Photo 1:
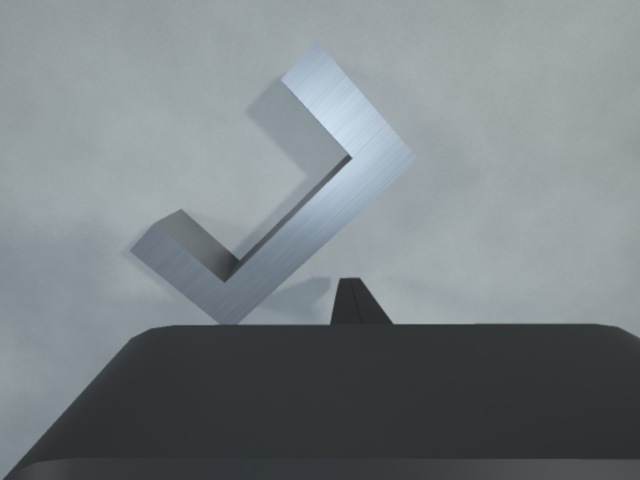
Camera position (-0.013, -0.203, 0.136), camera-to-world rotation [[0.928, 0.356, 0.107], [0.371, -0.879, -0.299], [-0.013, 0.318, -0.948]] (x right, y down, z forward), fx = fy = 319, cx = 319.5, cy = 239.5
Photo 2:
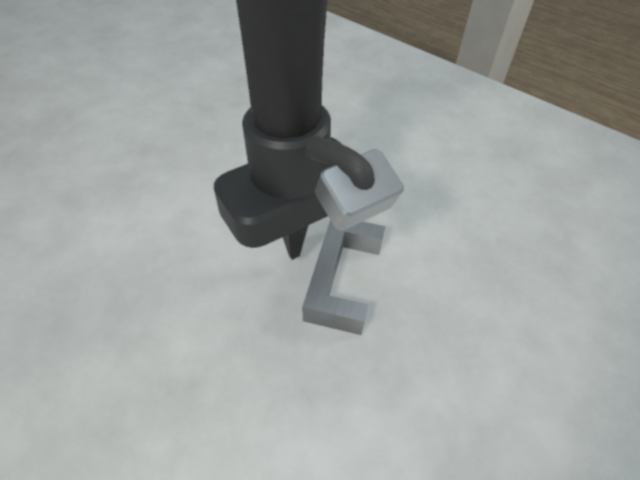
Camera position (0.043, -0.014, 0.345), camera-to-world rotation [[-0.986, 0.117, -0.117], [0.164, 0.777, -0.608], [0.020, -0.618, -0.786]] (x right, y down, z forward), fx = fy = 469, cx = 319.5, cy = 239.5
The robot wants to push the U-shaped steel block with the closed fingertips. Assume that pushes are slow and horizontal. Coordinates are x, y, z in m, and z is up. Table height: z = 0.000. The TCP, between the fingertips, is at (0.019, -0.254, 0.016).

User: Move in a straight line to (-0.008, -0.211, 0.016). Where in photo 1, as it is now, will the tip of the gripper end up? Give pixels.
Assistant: (327, 158)

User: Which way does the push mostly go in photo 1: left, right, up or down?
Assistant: up

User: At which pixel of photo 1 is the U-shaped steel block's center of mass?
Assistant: (283, 213)

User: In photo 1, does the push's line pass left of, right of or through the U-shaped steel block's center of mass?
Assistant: Right of it

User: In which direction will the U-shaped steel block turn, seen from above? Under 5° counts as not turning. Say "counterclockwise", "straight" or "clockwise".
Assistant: counterclockwise
